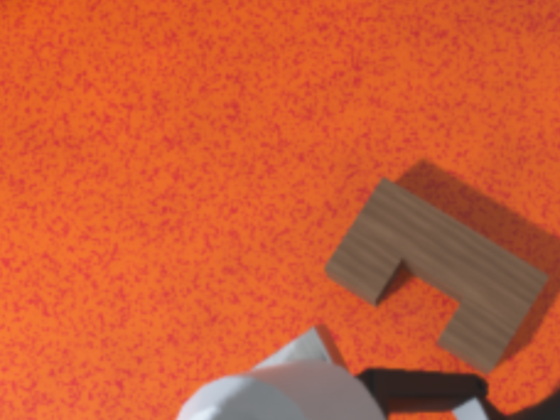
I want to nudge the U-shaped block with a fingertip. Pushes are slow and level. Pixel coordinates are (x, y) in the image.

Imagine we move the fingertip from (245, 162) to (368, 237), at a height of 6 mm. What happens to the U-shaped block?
It slides along with almost no turn.
